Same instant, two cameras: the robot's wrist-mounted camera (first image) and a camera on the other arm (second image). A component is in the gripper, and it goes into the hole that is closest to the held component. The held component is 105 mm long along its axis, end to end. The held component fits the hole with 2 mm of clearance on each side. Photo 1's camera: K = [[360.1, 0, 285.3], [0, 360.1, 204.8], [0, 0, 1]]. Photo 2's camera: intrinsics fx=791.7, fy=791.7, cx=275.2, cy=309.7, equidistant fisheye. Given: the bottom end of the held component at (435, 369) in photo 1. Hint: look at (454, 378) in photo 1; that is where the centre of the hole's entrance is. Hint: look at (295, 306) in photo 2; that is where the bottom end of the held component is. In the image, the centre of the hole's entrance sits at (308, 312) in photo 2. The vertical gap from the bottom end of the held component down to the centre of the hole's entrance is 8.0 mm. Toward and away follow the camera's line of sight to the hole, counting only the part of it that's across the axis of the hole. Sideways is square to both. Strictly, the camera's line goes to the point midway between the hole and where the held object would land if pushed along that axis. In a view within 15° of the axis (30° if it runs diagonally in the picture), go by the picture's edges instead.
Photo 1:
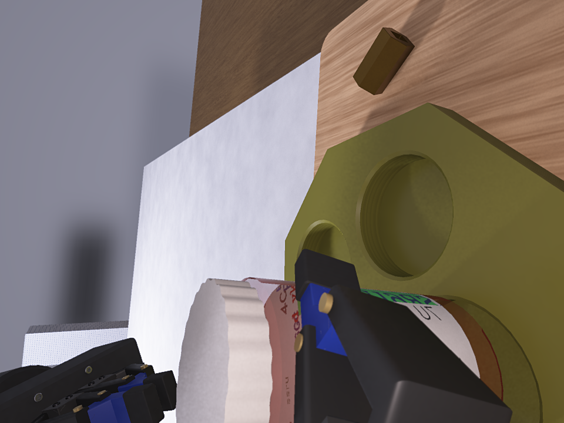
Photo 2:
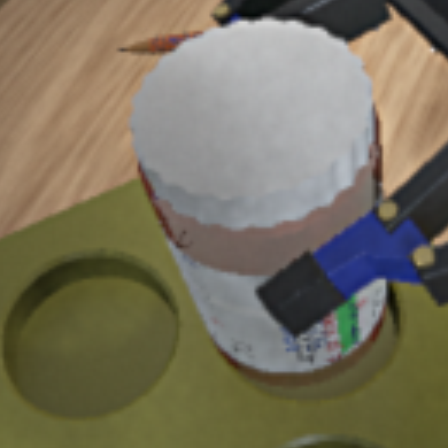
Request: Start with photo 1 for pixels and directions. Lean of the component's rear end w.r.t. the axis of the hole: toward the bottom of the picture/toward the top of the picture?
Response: Up
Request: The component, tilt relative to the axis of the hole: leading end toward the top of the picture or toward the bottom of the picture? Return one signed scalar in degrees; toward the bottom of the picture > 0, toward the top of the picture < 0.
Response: 5.7
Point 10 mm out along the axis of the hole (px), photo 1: (438, 381)
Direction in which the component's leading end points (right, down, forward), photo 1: [0.89, 0.18, 0.42]
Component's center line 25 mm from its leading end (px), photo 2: (287, 269)
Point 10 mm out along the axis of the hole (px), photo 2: (308, 299)
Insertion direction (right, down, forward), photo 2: [0.03, 0.47, 0.88]
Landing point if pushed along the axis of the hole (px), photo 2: (296, 316)
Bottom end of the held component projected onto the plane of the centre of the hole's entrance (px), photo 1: (448, 367)
